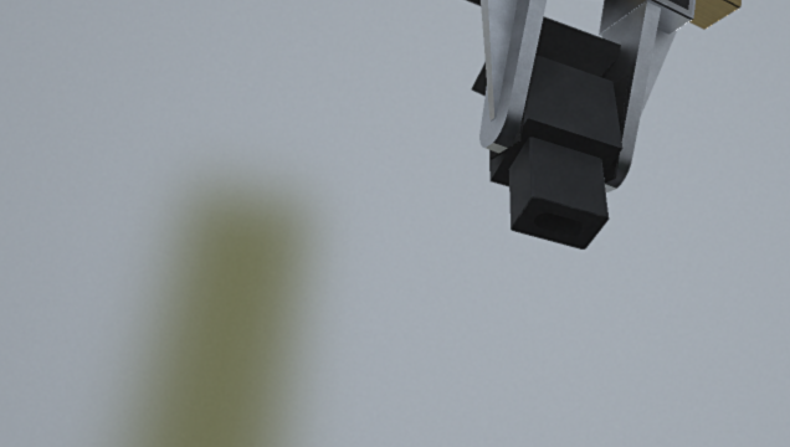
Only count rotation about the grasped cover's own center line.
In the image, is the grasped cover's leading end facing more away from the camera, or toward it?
Toward
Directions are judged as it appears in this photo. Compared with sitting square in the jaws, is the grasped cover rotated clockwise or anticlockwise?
Anticlockwise
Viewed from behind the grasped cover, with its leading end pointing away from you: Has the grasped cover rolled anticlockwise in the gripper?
No
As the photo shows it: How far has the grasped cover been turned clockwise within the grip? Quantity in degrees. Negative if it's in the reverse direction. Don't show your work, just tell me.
-6
